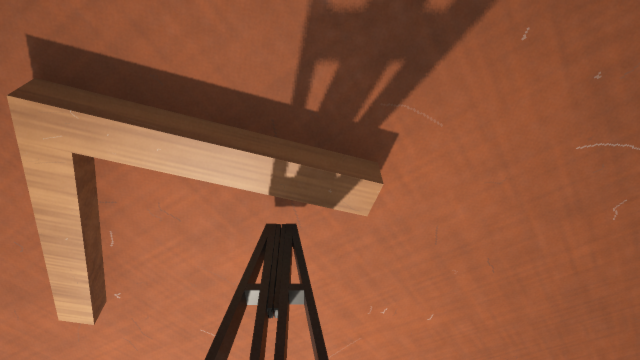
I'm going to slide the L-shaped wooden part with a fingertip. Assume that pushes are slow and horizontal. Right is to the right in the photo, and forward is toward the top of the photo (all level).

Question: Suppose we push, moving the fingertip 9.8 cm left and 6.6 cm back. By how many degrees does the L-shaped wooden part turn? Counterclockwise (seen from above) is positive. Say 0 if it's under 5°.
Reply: 0

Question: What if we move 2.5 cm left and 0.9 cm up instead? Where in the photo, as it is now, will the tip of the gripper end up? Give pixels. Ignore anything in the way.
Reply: (205, 248)

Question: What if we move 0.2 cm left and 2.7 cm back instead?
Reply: (280, 275)

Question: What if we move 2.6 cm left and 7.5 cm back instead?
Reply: (238, 340)

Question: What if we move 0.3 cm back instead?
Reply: (282, 234)

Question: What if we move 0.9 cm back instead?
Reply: (283, 245)

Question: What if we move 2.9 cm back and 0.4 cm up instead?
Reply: (285, 287)
